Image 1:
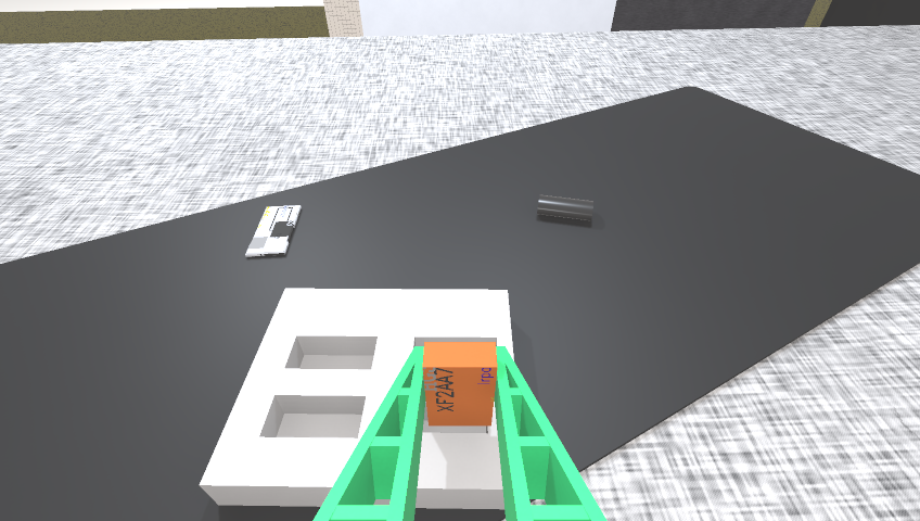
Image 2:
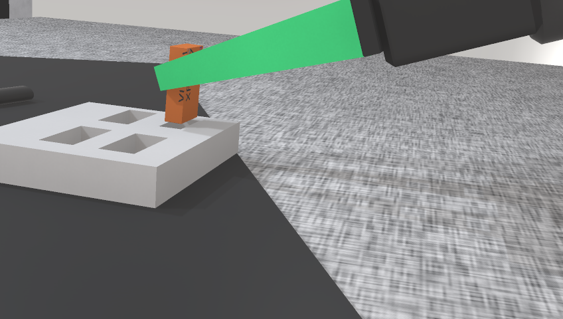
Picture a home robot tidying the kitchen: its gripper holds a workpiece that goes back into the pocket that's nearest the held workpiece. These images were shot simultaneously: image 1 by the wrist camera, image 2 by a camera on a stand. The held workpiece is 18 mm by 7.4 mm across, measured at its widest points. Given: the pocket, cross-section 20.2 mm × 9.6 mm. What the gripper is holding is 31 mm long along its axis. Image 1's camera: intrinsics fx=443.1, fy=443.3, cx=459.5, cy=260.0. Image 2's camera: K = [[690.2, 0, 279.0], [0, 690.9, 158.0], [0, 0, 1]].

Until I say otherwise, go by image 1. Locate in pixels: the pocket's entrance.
[453, 417]
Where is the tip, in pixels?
[459, 414]
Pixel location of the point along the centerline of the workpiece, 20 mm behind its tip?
[459, 377]
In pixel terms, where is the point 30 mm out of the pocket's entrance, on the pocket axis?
[451, 355]
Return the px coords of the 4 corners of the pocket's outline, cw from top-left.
[420, 402], [487, 402], [488, 433], [417, 432]
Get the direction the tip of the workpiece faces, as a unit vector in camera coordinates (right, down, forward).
[0.00, 0.72, 0.69]
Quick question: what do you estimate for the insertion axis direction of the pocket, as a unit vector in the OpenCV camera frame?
[0.01, 0.75, 0.66]
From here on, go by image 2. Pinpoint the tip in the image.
[181, 119]
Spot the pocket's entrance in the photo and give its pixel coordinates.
[179, 123]
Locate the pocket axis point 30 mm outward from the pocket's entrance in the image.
[182, 50]
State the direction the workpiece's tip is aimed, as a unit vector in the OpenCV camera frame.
[-0.11, 0.96, 0.24]
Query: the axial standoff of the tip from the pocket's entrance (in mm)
1.4
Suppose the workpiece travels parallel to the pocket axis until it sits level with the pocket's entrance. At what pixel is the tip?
[181, 122]
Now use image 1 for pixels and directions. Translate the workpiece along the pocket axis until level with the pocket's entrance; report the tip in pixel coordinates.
[460, 416]
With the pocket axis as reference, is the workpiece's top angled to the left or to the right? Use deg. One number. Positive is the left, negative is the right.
-0.4
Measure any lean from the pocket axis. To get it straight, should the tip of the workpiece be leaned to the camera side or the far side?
Lean it 2.0° to the camera side.
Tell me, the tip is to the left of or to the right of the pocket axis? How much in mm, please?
2.0 mm right
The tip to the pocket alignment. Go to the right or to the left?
Left
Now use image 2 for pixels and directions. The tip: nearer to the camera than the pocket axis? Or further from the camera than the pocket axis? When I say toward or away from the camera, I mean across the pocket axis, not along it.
Further
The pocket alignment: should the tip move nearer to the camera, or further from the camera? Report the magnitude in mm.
1.9 mm nearer
